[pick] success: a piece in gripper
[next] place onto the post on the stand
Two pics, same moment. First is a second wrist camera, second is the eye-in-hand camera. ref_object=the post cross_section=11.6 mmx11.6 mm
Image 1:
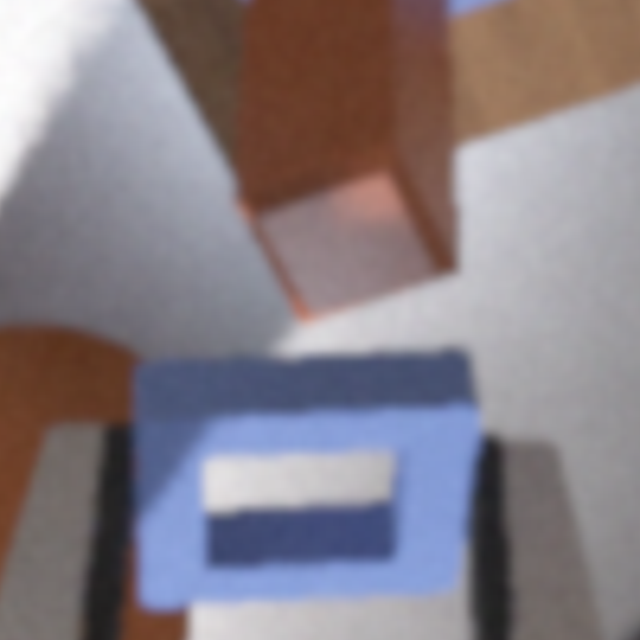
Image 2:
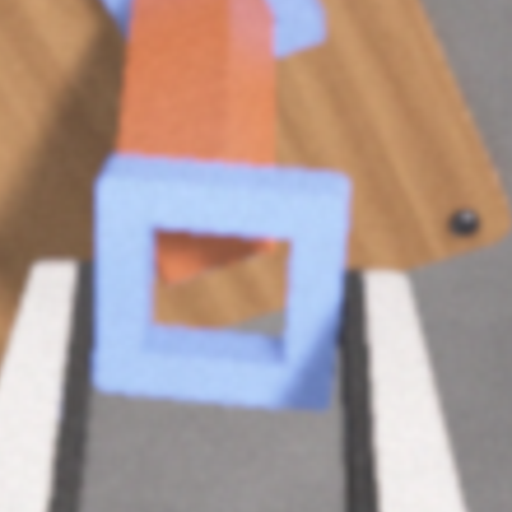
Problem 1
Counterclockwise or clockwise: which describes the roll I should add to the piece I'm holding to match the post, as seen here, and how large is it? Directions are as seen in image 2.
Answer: Counterclockwise, 25°.
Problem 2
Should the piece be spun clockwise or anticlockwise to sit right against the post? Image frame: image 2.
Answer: anticlockwise
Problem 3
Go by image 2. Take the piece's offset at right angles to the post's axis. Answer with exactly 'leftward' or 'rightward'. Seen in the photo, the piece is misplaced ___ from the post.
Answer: rightward
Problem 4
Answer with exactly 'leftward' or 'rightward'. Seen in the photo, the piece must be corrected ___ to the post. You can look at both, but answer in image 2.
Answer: leftward
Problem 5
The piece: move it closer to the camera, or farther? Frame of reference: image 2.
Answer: Farther
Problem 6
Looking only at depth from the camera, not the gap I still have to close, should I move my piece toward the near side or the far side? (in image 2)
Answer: Toward the far side.
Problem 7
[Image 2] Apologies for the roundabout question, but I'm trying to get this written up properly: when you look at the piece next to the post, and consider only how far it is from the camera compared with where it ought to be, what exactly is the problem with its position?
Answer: It's too close to the camera
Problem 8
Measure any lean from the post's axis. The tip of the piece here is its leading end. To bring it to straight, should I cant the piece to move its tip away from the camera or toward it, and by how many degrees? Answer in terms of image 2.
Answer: Tip toward the camera, 13°
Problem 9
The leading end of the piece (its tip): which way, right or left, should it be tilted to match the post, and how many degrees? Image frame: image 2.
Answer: Left, 6°
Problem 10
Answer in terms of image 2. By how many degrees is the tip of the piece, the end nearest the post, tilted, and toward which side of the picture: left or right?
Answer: 6° to the right
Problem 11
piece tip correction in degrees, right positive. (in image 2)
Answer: -6
